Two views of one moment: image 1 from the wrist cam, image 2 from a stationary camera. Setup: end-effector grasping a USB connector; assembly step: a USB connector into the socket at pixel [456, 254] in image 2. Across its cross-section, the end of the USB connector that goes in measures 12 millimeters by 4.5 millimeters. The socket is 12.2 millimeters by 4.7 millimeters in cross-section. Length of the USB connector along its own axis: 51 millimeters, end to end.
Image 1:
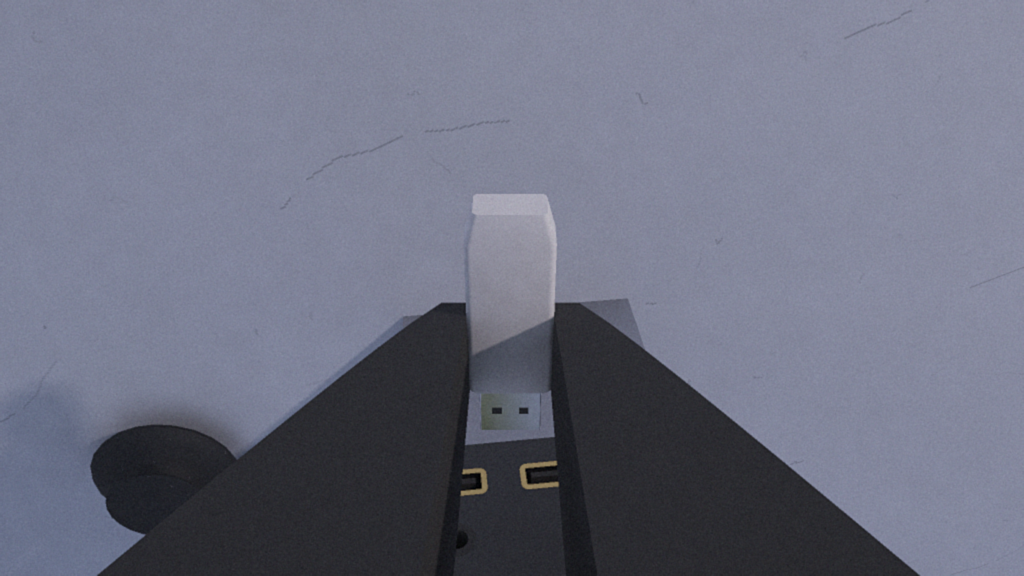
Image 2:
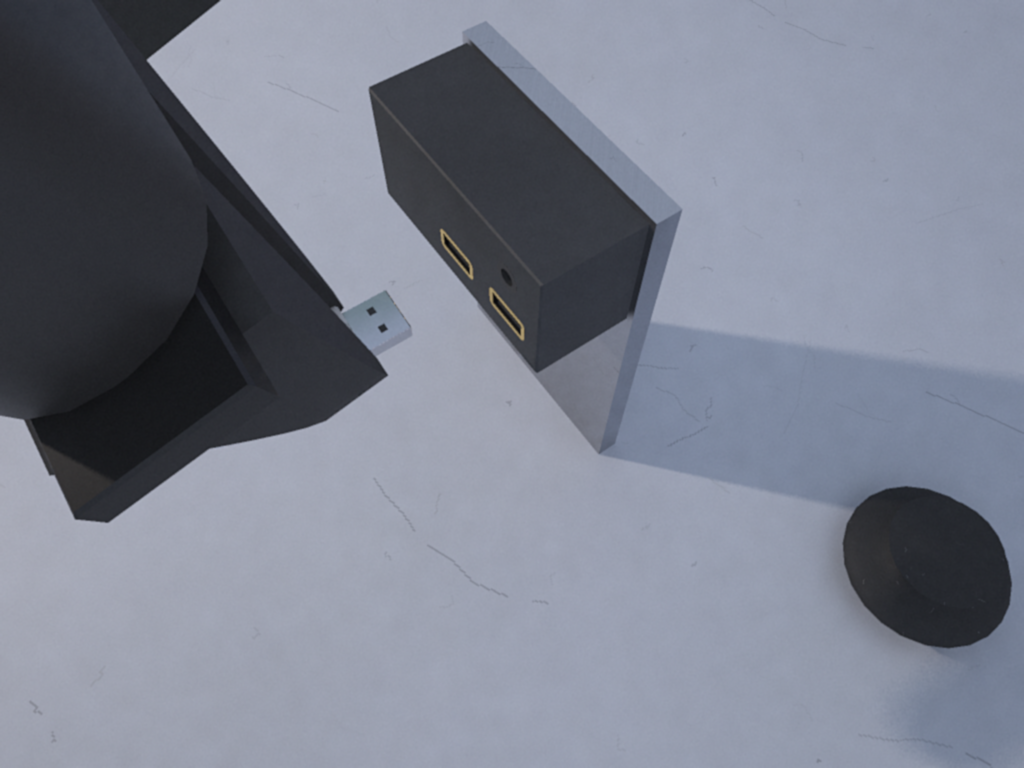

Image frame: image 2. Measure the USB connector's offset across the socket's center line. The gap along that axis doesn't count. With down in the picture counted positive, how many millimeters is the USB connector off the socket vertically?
5.8 mm
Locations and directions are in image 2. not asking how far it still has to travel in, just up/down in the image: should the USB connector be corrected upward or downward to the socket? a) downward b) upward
b
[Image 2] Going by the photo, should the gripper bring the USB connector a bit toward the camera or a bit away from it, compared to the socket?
A bit away from the camera, 8.4 mm.
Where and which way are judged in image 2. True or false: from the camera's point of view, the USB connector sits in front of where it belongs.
True
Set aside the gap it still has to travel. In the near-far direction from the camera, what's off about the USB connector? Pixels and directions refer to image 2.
It's too near the camera.
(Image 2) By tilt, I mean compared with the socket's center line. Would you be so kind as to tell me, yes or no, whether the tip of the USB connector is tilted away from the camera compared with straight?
No
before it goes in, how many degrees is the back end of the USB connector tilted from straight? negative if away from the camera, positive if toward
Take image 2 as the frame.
-3°
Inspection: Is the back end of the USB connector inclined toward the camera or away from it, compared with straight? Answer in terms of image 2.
The back end is inclined 3° away from the camera.
